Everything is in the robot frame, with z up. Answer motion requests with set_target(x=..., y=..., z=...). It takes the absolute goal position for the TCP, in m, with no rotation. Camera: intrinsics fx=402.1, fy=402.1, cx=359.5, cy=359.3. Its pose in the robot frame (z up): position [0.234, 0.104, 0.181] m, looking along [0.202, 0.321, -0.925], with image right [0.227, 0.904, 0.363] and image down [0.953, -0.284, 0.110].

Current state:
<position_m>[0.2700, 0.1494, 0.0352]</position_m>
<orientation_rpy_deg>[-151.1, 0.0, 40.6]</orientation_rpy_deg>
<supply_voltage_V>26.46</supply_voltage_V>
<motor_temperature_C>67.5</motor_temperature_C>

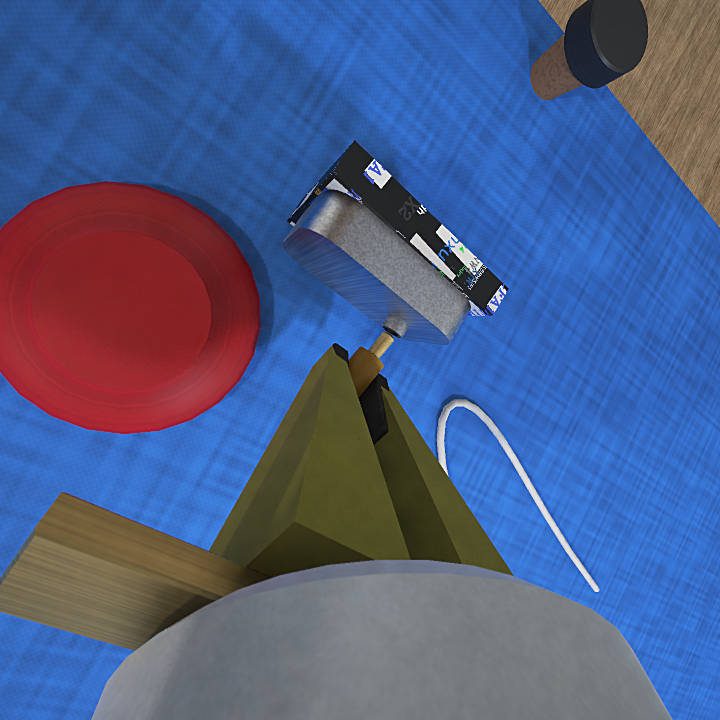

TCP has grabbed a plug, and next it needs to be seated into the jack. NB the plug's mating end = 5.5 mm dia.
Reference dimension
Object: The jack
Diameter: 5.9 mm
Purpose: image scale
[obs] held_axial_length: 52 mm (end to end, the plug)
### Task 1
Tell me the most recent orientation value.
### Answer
[-151.1, 0.0, 40.6]
